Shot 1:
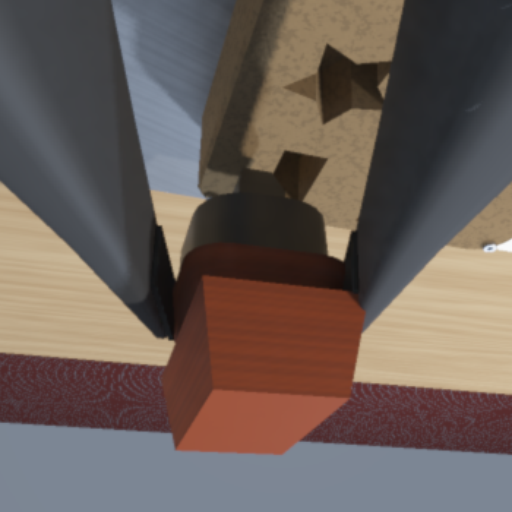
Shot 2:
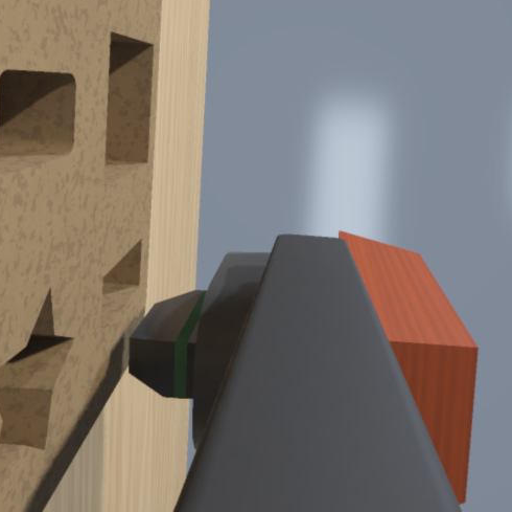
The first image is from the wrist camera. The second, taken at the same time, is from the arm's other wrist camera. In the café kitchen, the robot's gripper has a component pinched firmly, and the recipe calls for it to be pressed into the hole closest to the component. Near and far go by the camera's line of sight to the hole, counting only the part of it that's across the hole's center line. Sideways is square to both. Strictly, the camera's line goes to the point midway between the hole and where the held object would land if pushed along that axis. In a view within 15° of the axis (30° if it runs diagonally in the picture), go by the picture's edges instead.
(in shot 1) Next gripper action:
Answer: Tilt the component's rear end 2.6° left and 2.1° to the far side, pivoting on its tip. Move the component 11.0 mm right and 3.2 mm to the far side. Then guide it straight in.
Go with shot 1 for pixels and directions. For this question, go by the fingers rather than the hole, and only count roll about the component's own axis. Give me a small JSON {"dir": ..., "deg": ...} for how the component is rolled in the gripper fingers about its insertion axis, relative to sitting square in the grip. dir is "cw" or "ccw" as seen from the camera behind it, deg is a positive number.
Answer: {"dir": "cw", "deg": 14.8}
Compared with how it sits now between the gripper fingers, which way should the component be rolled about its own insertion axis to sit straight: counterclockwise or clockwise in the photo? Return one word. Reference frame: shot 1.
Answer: counterclockwise
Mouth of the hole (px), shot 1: [292, 180]
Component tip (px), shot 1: [249, 188]
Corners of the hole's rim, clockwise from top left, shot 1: [284, 149], [328, 158], [298, 208], [259, 201]
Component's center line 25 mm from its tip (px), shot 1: [250, 275]
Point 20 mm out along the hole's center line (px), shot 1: [291, 248]
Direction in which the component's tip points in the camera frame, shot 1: [-0.03, -0.92, 0.39]
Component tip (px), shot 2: [142, 335]
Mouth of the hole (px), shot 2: [123, 281]
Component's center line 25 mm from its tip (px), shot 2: [259, 342]
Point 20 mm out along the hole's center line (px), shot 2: [218, 288]
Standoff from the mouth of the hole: 4.7 mm
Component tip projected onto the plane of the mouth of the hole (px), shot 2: [120, 334]
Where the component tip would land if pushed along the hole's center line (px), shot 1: [249, 172]
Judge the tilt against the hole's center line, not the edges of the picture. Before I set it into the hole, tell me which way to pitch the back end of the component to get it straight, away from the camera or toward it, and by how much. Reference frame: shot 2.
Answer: Away from the camera by 3.3°
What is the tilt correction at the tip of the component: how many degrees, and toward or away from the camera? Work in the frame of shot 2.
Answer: 3.3° toward the camera
